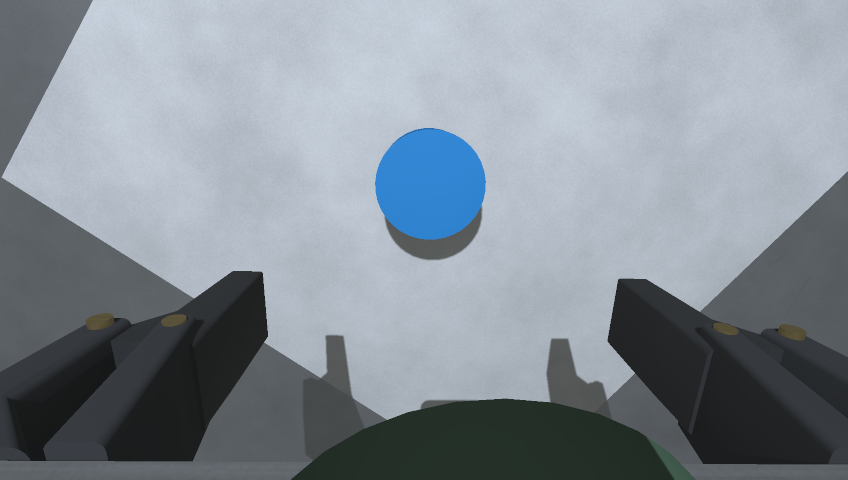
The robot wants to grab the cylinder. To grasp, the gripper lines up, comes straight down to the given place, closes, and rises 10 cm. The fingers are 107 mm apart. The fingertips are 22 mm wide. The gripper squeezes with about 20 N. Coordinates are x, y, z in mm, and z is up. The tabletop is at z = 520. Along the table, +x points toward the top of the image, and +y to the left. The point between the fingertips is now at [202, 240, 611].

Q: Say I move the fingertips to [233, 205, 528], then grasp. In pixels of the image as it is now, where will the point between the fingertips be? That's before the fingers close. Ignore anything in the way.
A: [501, 172]

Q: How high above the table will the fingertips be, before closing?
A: 8 mm

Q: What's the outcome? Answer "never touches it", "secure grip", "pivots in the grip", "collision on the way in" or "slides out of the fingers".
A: collision on the way in

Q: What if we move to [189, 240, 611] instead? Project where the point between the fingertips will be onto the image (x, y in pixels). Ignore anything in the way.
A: [440, 346]

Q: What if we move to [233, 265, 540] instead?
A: [374, 176]
